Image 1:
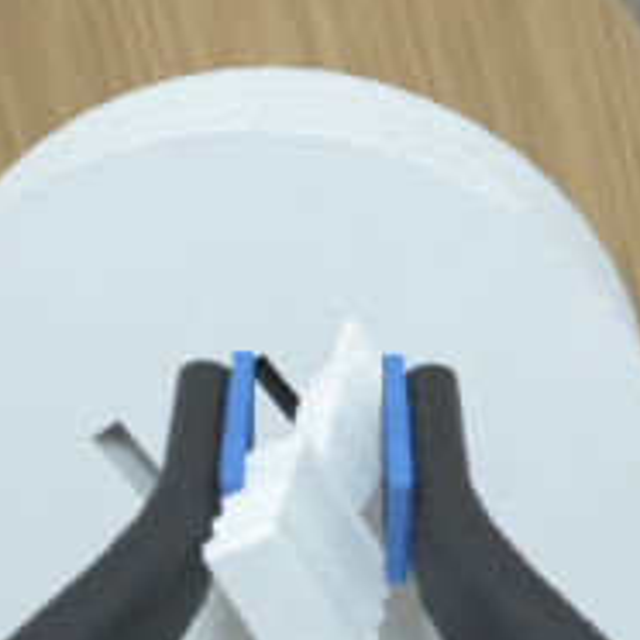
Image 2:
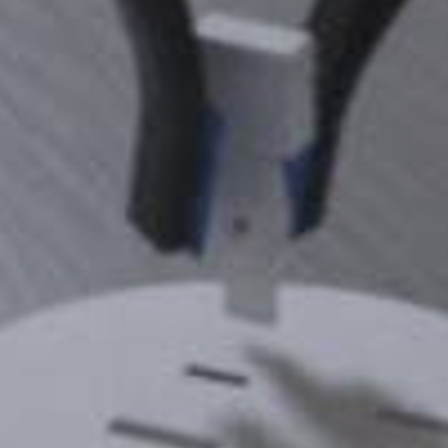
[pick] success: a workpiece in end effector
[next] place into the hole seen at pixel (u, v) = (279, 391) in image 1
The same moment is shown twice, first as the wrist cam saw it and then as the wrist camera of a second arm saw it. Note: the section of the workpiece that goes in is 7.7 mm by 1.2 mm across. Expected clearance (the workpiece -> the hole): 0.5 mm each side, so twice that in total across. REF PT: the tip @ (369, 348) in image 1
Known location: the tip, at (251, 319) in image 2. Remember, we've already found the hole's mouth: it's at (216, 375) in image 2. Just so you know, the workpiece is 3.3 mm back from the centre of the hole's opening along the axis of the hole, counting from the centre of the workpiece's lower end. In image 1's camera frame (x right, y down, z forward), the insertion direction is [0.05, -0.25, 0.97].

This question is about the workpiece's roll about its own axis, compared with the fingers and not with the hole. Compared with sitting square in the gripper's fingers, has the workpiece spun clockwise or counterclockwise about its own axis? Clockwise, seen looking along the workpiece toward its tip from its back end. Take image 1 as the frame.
counterclockwise
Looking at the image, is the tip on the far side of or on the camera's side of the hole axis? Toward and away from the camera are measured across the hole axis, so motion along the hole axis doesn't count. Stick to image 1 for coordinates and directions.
camera's side
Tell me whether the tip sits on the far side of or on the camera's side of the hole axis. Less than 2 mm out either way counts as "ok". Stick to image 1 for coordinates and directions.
camera's side
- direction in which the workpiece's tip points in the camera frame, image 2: [0.01, 0.78, 0.62]
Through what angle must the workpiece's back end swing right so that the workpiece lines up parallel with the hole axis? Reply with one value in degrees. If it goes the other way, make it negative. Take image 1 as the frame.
7
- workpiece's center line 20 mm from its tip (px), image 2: (250, 194)
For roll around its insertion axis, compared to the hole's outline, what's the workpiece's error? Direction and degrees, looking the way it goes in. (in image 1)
Clockwise 7°
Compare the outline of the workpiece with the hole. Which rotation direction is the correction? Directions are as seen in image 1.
Counterclockwise
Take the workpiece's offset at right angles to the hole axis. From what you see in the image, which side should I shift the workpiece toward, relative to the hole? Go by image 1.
The left
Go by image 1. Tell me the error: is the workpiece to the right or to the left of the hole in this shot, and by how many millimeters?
To the right, 8.8 millimeters
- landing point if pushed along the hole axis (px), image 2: (250, 341)
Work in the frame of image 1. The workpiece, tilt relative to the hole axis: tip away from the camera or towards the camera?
towards
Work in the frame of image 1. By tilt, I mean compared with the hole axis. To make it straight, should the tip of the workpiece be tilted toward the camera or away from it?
The tip should be tilted 6° away from the camera.
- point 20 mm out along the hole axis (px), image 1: (262, 486)
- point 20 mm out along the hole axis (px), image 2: (222, 238)
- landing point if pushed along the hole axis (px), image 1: (370, 335)
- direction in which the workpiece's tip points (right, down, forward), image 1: [0.17, -0.33, 0.93]
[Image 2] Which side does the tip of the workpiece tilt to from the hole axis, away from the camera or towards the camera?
away
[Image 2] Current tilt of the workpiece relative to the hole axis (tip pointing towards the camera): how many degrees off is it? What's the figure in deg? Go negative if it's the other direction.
-9
